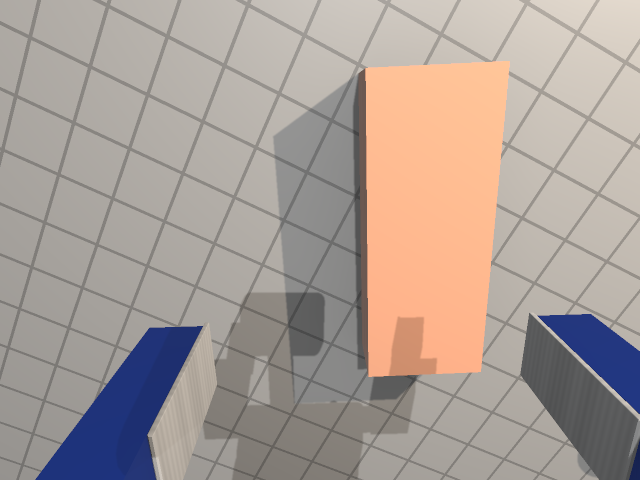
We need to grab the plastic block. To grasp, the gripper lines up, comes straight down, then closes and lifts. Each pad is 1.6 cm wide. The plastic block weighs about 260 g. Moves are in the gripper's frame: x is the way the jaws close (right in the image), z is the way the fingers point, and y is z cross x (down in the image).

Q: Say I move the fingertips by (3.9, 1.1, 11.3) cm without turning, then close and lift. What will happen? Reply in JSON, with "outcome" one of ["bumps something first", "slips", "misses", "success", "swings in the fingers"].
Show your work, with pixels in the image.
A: Open fingertips: (348, 239) and (491, 235)
Their height above the table: 2.2 cm
Way in: clear.
The fingers overlap it by 1.0 cm from their tips.
Width at the pads: 5.9 cm
Once gripped, the pads press on it head-on.
Weight: about 260 g
Center of mass: (422, 228), 0.3 cm horizontally from the middle of where it's gripped
The pads can hold that.
Answer: {"outcome": "success"}

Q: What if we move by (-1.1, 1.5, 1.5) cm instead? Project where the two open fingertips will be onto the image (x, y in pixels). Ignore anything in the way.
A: (193, 371) and (451, 363)

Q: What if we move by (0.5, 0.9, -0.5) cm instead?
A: (233, 403) and (552, 393)
